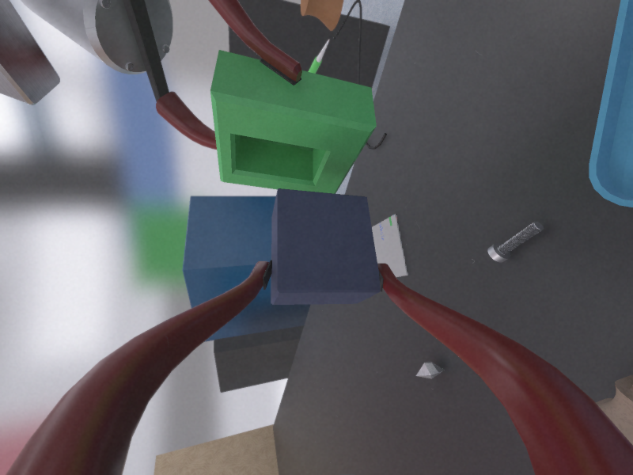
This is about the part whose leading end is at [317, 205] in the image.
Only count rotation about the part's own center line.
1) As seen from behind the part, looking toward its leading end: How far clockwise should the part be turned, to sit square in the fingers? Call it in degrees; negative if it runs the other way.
-14

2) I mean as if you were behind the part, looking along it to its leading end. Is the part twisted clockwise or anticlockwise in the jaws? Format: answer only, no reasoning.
Clockwise
